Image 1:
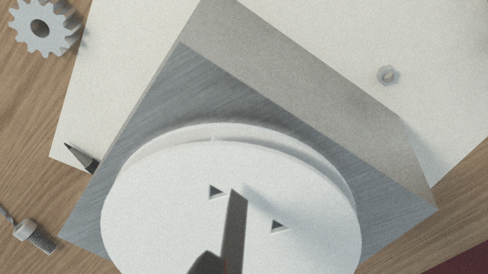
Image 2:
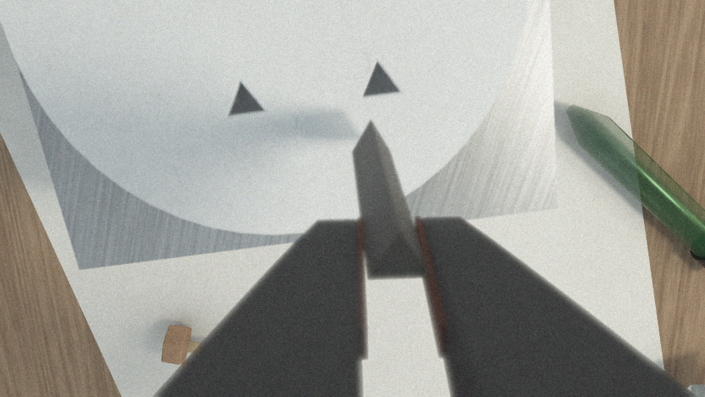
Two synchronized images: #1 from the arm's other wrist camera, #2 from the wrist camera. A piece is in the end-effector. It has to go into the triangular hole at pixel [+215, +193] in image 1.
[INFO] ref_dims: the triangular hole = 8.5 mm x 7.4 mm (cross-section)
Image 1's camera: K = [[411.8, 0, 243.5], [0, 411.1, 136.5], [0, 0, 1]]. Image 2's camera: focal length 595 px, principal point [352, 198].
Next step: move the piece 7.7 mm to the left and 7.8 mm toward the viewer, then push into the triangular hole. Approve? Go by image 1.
Not yet. That move goes the wrong way. Swing the piece's back end 5° away from the viewer, pivoting on its tip. Twist it 7° anticlockwise, as seen from its back end. Move the piece 7.7 mm to the left and 7.8 mm away from the viewer. Then push it straight in.
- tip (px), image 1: [235, 197]
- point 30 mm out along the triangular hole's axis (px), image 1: [203, 256]
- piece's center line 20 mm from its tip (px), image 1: [230, 236]
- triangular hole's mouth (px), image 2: [379, 83]
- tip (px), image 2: [371, 140]
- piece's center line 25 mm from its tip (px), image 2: [380, 182]
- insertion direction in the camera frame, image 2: [0.01, -0.30, 0.95]
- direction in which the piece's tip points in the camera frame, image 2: [-0.04, -0.38, 0.93]
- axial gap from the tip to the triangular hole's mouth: 8.5 mm
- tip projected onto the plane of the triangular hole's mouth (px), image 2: [370, 132]
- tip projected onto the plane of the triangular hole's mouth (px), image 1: [237, 182]
